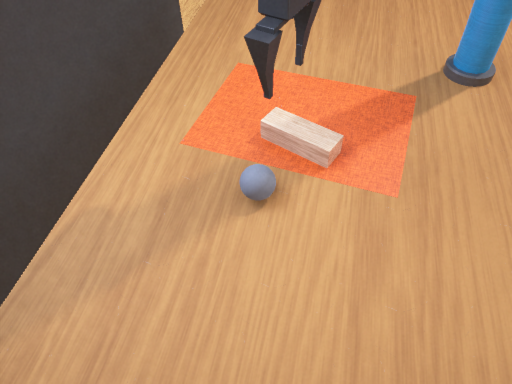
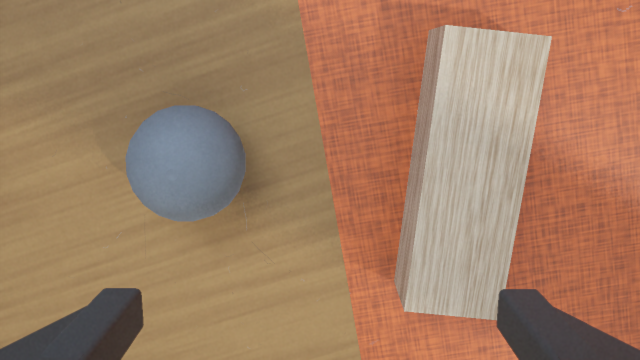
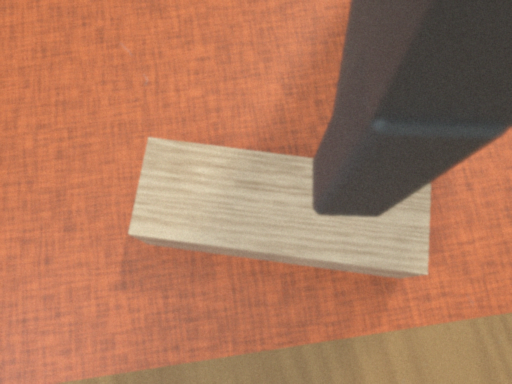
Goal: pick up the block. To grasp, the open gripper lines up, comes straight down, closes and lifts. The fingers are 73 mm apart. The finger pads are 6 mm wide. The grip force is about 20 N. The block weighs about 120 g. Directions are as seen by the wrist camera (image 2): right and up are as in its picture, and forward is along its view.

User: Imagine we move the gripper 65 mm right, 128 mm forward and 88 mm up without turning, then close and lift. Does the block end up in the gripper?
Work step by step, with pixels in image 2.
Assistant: Open fingertips: (385, 40) and (552, 40)
Their height above the table: 19 mm
Way in: clear.
The fingers overlap it by 17 mm from their tips.
Width at the pads: 43 mm
Once gripped, the pads press on it head-on.
Weight: about 120 g
Center of mass: (463, 173), 61 mm horizontally from the middle of where it's gripped
The pads can hold that.
Answer: Yes

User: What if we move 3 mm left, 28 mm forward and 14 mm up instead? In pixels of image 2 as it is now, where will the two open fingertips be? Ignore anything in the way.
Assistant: (166, 228) and (450, 228)
